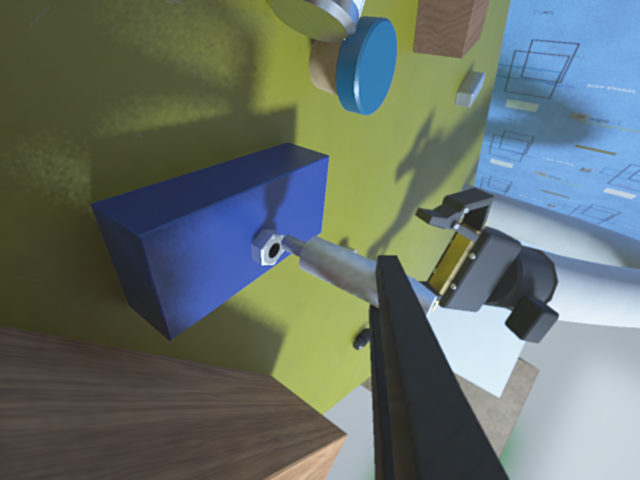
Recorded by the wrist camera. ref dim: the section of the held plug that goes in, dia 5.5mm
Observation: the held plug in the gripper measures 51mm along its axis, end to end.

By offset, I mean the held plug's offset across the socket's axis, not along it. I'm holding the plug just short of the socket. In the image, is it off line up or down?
up

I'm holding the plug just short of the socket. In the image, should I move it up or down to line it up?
down

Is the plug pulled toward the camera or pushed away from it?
pulled
